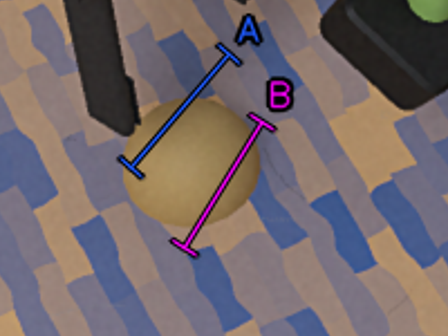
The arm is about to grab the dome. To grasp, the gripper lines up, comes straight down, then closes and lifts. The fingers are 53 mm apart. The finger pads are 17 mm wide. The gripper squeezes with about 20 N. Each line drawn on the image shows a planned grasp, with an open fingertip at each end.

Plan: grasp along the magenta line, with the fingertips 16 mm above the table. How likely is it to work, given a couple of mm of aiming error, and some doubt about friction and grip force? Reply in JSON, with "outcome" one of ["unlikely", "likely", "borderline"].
{"outcome": "unlikely"}
